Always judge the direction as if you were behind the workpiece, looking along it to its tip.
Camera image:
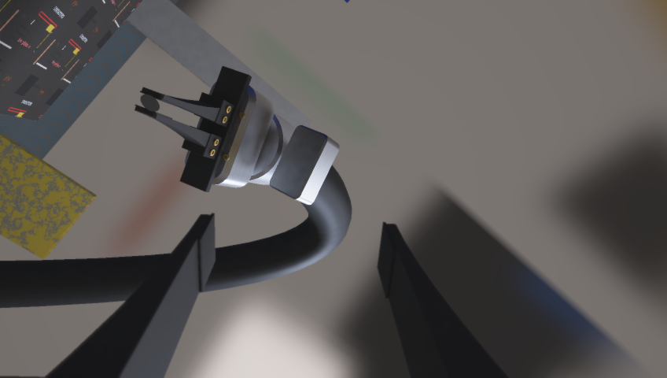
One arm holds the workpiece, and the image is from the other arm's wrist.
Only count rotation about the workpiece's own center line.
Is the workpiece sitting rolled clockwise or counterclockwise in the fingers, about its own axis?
counterclockwise
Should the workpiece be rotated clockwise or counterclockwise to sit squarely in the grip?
clockwise
